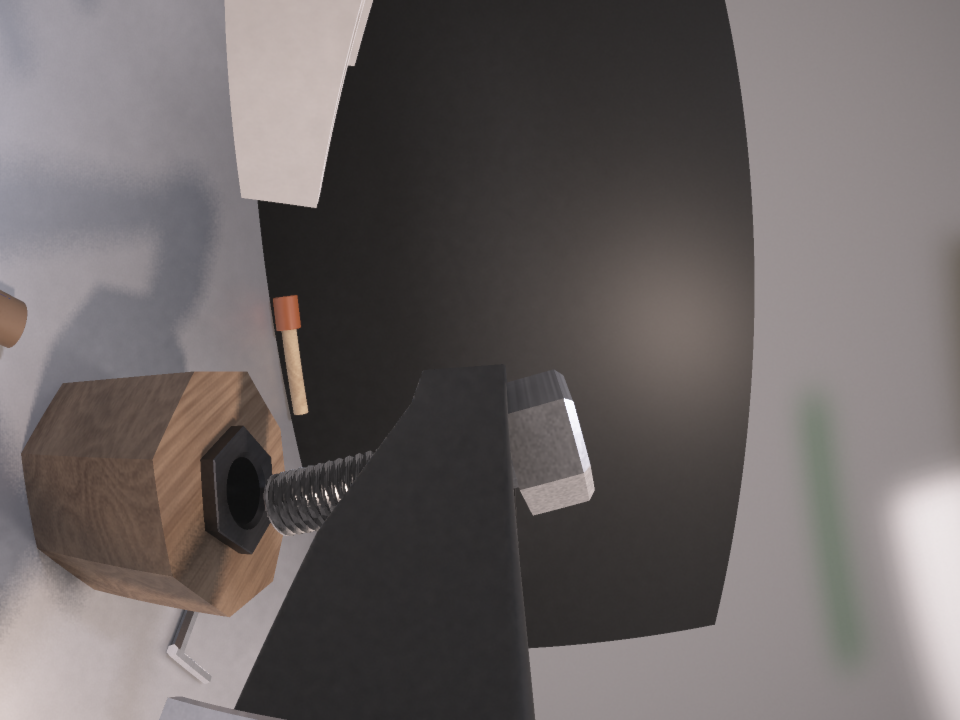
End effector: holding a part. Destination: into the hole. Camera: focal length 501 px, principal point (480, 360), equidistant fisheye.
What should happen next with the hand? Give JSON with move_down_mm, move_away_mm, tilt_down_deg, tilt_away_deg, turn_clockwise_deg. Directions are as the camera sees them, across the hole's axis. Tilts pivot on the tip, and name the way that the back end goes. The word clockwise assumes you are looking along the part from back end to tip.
{"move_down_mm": -4.0, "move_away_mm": -5.4, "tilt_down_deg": 10, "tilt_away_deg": 6, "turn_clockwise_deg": 0}
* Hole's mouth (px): (247, 490)
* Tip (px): (281, 505)
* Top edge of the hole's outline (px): (247, 457)
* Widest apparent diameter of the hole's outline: 68 px
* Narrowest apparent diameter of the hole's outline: 34 px
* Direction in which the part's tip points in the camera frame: [-0.96, 0.27, 0.11]
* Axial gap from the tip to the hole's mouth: 8.8 mm
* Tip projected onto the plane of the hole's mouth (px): (256, 504)
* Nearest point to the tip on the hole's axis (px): (272, 491)
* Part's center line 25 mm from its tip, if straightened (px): (358, 505)
